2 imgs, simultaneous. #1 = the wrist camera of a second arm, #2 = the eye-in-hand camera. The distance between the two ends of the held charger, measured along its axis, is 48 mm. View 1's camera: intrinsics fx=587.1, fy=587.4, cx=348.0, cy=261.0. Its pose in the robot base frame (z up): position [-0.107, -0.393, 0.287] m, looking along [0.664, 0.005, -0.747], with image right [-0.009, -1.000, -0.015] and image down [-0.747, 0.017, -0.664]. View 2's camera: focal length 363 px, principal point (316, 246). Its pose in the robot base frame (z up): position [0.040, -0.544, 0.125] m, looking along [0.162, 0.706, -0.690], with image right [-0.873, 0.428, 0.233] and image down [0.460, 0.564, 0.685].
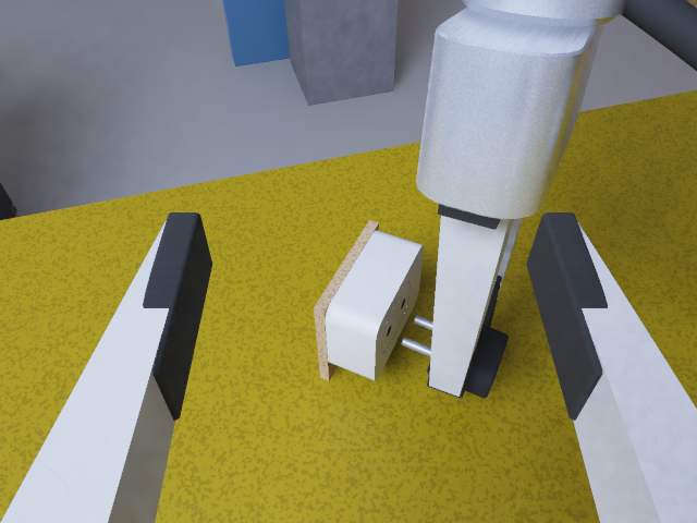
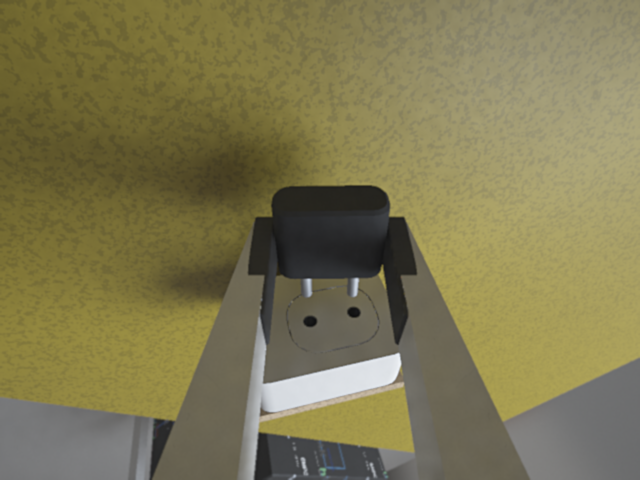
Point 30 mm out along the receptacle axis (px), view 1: (451, 337)
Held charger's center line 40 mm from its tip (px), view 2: (330, 217)
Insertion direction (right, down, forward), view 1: [-0.90, -0.31, 0.29]
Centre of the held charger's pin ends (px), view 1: (408, 329)
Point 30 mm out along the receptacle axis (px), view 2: (334, 269)

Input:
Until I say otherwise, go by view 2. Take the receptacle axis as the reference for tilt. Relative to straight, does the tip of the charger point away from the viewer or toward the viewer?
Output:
toward

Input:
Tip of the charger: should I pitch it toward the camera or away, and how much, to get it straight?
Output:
Away, 3°

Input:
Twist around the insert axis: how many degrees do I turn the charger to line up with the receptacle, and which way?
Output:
13°, counterclockwise
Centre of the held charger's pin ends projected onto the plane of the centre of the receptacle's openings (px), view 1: (395, 324)
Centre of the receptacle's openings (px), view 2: (332, 316)

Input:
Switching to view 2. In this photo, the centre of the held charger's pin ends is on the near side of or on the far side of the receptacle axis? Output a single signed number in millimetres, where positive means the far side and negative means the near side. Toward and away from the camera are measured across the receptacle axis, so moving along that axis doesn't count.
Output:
6.2

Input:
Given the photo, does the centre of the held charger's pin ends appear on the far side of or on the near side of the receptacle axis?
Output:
Far side
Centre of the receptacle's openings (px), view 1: (396, 317)
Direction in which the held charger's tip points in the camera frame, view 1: [-0.90, -0.35, 0.25]
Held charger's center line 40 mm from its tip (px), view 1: (482, 359)
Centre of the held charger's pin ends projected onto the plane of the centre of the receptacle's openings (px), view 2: (328, 304)
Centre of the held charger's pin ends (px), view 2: (329, 293)
